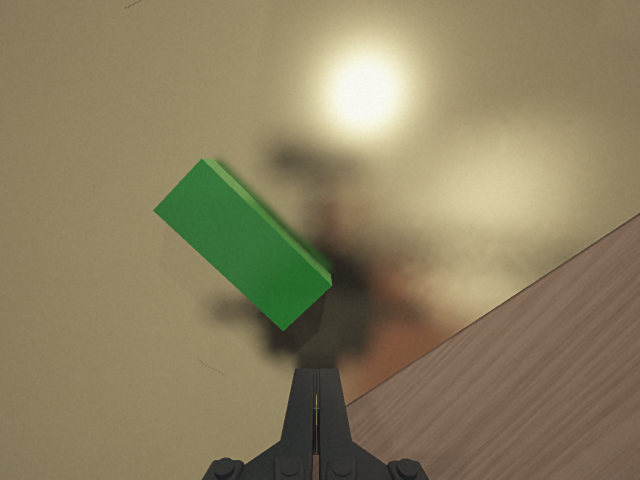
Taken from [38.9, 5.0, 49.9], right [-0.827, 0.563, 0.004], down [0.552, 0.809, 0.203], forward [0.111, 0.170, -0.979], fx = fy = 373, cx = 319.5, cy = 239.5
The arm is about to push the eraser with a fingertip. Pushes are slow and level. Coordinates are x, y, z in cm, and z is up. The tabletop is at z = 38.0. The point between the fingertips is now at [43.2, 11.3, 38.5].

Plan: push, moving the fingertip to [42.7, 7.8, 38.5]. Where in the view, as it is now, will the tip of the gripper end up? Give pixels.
[270, 301]

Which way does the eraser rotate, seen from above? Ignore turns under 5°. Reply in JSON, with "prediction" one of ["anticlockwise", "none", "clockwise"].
{"prediction": "none"}

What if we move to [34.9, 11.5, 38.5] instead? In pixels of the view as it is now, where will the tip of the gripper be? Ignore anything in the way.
[536, 261]
